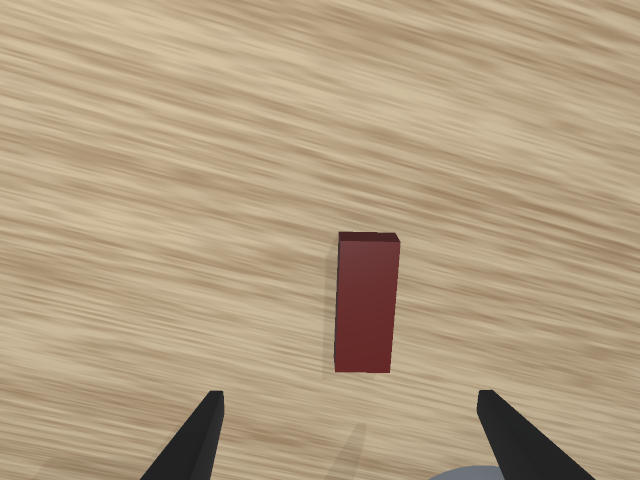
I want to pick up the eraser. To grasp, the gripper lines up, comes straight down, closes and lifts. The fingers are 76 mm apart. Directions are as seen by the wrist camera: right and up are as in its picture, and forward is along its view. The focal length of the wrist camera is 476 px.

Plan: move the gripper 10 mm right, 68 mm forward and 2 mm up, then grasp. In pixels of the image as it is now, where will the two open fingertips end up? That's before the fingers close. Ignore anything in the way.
[277, 345] and [449, 345]

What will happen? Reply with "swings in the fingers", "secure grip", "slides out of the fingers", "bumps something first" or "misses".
secure grip

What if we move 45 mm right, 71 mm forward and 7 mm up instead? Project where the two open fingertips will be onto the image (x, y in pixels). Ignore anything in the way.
[355, 332] and [524, 332]

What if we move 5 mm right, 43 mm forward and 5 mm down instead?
[258, 376] and [452, 375]

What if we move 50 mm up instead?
[224, 232] and [477, 233]

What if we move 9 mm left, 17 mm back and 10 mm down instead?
[177, 463] and [466, 461]

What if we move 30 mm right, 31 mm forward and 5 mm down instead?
[323, 386] and [531, 385]

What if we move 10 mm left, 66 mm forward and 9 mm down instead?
[231, 371] and [404, 371]

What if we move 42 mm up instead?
[224, 261] and [477, 261]
